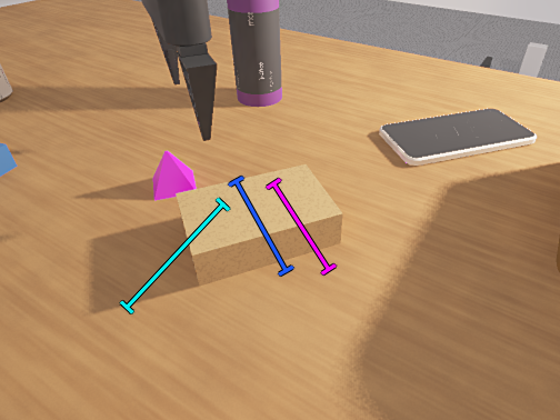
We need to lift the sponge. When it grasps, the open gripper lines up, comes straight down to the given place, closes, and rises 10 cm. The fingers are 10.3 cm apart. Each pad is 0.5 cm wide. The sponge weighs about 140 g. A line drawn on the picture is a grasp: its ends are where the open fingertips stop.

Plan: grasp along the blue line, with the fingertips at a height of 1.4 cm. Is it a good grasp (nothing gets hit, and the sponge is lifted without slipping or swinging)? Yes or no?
Yes
